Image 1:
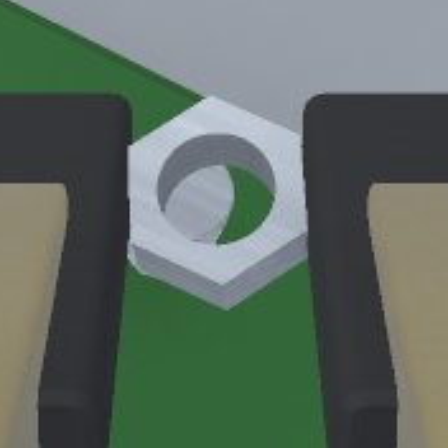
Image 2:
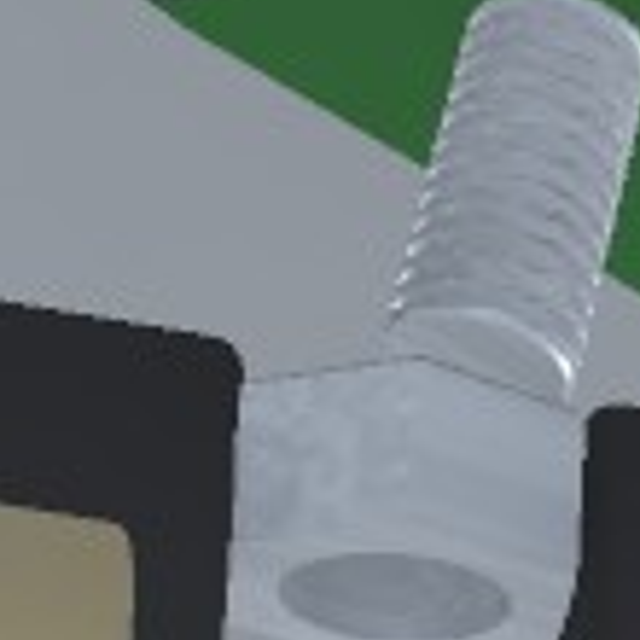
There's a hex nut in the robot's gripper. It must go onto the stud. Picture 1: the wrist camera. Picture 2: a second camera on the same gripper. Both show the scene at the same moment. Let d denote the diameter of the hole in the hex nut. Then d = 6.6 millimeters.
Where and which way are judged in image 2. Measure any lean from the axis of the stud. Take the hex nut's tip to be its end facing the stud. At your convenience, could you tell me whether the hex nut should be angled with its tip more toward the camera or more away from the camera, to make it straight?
Away
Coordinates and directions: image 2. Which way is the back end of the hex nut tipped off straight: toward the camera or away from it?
The back end is tipped away from the camera.
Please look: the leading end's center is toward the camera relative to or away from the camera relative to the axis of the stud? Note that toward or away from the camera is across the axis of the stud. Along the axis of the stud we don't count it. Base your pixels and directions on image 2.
Toward
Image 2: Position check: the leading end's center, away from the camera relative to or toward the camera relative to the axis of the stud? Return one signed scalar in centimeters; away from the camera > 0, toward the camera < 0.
-0.3
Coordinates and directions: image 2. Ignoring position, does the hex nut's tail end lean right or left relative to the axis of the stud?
Right
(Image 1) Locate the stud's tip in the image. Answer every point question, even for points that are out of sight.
[186, 191]
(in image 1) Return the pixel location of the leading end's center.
[220, 219]
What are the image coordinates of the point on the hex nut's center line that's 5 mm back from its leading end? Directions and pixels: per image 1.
[216, 189]
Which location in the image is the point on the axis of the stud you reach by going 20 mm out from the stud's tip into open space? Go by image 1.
[228, 94]
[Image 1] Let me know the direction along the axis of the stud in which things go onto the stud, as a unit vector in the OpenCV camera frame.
[-0.12, 0.25, 0.96]
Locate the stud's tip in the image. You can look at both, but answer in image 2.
[476, 369]
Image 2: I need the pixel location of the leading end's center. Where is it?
[406, 432]
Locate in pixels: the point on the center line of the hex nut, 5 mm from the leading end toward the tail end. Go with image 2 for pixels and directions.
[394, 595]
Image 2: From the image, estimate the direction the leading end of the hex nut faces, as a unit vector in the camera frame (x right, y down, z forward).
[0.07, -0.88, 0.47]
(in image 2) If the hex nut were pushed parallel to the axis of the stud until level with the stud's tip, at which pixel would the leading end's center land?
[439, 309]
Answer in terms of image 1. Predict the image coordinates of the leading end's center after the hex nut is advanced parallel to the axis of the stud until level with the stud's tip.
[212, 235]
